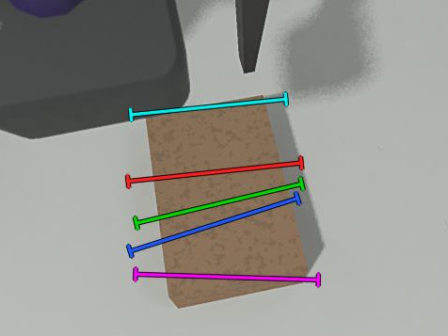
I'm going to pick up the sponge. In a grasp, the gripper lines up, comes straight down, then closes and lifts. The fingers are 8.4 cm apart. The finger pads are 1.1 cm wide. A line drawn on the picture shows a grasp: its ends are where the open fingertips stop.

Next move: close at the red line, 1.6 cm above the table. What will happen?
It's held firmly, and lifts cleanly.
